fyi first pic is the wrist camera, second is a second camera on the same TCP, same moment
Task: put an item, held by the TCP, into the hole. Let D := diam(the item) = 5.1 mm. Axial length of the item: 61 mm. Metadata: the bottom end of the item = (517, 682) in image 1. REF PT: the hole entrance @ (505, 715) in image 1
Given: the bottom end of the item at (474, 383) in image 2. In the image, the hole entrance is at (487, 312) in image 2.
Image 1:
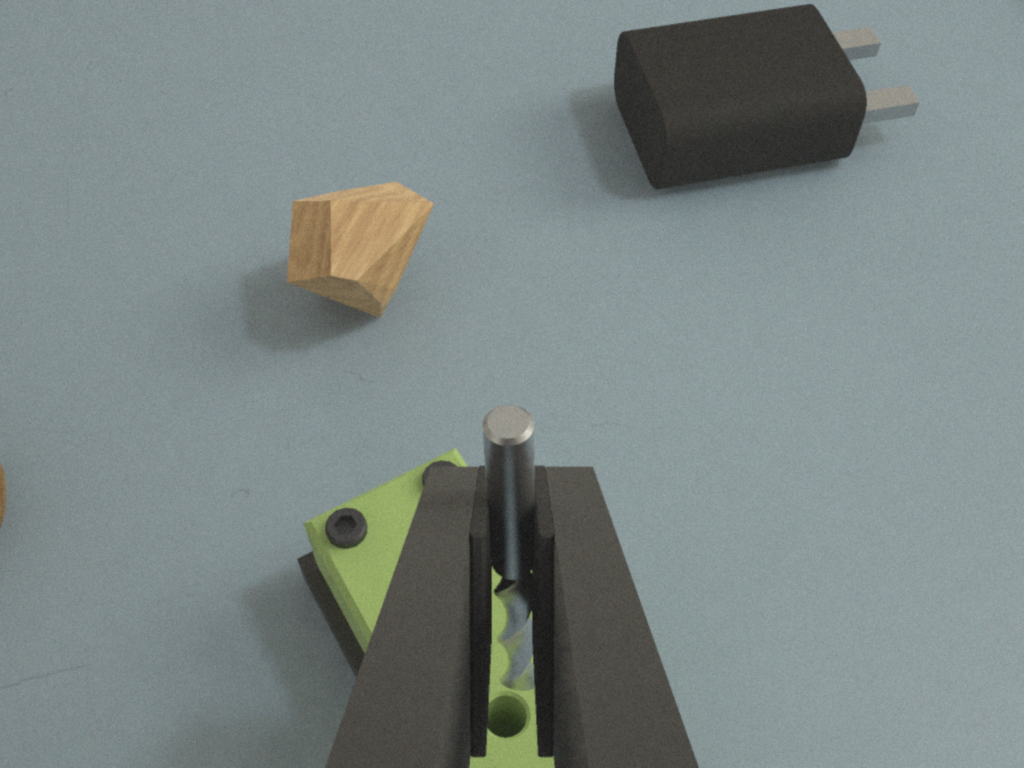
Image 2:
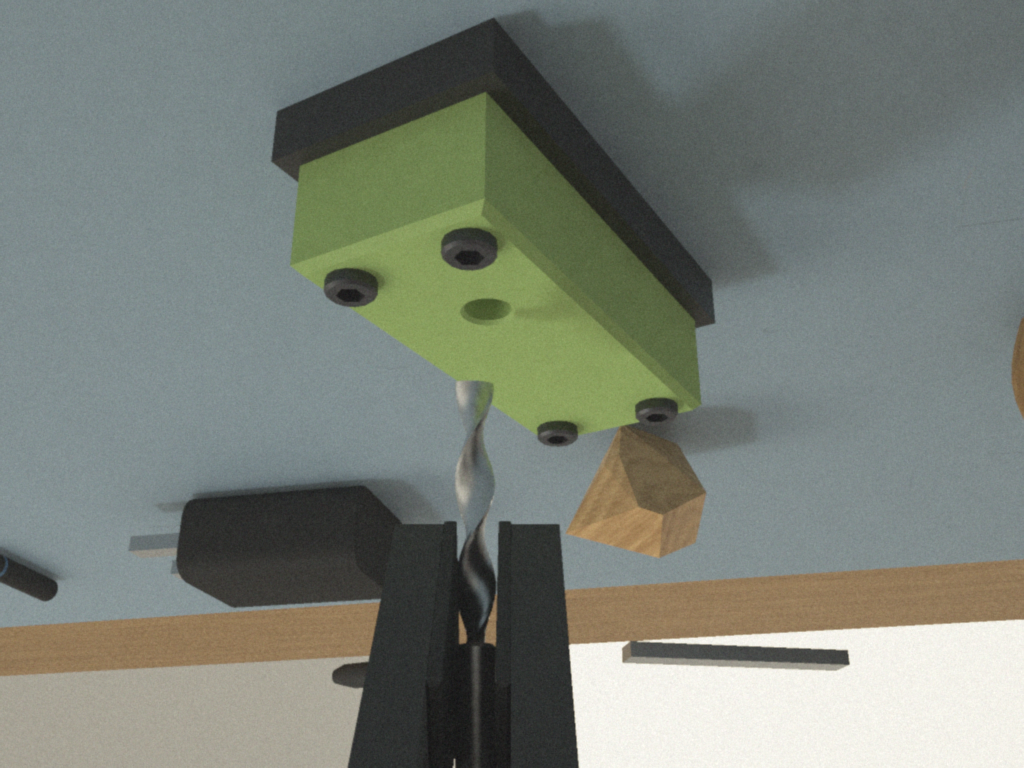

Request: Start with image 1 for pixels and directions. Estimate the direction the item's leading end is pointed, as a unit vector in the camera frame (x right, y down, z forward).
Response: [0.02, 0.63, 0.78]

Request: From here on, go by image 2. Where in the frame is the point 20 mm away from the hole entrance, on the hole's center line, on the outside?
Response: (486, 452)

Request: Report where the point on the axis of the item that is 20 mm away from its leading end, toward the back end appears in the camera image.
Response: (475, 534)

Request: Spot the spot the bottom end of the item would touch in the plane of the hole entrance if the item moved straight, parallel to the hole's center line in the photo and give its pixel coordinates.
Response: (475, 317)

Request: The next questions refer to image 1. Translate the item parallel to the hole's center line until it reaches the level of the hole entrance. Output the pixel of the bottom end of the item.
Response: (516, 705)

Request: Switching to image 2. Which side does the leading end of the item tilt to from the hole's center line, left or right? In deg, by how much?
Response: left, 1°

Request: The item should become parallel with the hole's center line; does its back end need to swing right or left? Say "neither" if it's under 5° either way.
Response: neither

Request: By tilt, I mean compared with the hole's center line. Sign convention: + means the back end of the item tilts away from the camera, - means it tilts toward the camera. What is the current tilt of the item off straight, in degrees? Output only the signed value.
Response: +4

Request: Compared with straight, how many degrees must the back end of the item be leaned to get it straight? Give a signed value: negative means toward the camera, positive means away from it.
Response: -4°

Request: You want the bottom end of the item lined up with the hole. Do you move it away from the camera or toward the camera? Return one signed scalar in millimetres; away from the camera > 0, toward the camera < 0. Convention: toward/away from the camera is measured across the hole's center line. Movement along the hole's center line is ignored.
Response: -1

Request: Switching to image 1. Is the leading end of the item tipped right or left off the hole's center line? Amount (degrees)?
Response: right, 1°
